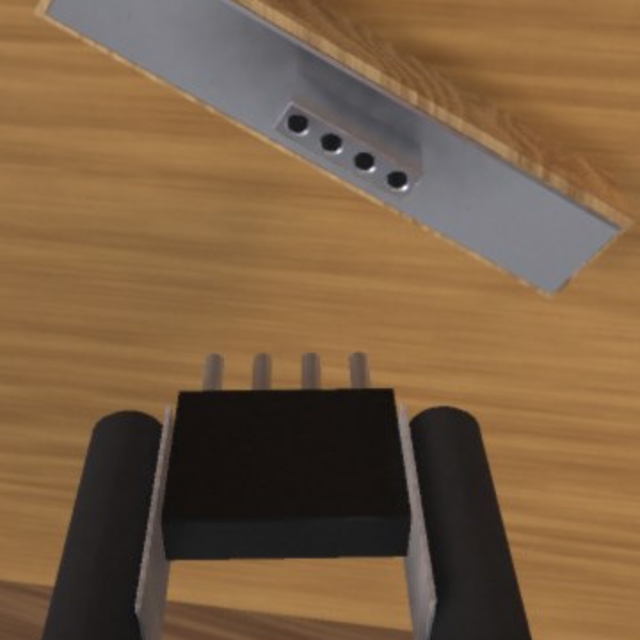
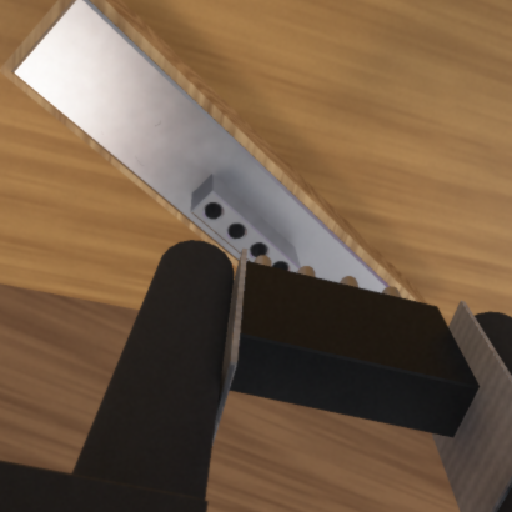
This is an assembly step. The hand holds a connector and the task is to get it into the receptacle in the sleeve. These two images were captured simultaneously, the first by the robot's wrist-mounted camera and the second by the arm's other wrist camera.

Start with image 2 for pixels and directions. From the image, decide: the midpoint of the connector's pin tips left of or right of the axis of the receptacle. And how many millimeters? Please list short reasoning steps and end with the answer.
Leading end at (327, 278), receptacle at (247, 241)
Gap along the axis ≈ 39.1 mm
Pushed straight in, it lands at (296, 194)
Its miss has a component of 58.4 px right
Scale that way ≈ 4.03 px/mm
Offset = 58.4 / 4.03 = 14.5 mm
Answer: Right, 14.5 mm
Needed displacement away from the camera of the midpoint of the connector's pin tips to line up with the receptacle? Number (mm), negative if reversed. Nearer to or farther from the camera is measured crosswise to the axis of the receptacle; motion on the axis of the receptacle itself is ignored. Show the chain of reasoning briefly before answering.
Image 2: leading end at (327, 278), receptacle at (247, 241)
Image 1: leading end at (286, 359), receptacle at (348, 153)
Let g be the gap along the axis, d the offset away from image 2's camera, and s the offset to the right in image 2
s ≈ 14.5 mm
In image 2 it looks 8.4 mm out along the axis: 0.47 g + 0.88 d - 0.1 s = 8.4
In image 1 it looks 34.8 mm out along the axis: 0.56 g - 0.73 d + 0.39 s = 34.8
Solving: g = 39.3 mm, d = -9.8 mm
Answer: 9.8
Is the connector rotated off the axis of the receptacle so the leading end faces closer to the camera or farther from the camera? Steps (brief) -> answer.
Leading end at (327, 278)
20 mm back along its center line: (340, 345)
If it were straight, that would be at (353, 350)
The difference has a component of 7.5 px closer to the camera
At about 5.36 px/mm, that's 7.5 / 5.36 = 1.4 mm
Its back end leans asin(1.4 / 20) = 4° that way, so its leading end points farther from the camera
Answer: Farther
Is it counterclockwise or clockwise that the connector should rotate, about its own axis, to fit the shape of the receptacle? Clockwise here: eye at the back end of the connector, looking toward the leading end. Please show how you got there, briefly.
Across its leading end, its midline runs from (255, 261) to (397, 295)
Matched to the receptacle, that would run from (275, 229) to (375, 324)
So it's rolled about 31° counterclockwise
Answer: Clockwise
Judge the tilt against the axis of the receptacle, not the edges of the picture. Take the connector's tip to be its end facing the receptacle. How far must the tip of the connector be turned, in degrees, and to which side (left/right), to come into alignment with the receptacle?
5 degrees, left
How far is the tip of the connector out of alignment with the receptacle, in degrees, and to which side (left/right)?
5 degrees, right
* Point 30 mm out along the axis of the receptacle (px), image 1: (341, 254)
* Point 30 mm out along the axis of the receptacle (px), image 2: (256, 311)
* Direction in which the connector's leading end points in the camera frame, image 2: [-0.01, -0.38, 0.92]
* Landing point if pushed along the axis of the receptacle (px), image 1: (306, 211)
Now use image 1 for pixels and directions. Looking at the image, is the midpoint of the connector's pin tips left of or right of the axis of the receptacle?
Left
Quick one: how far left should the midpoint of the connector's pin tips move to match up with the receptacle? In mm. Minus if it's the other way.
-7.4
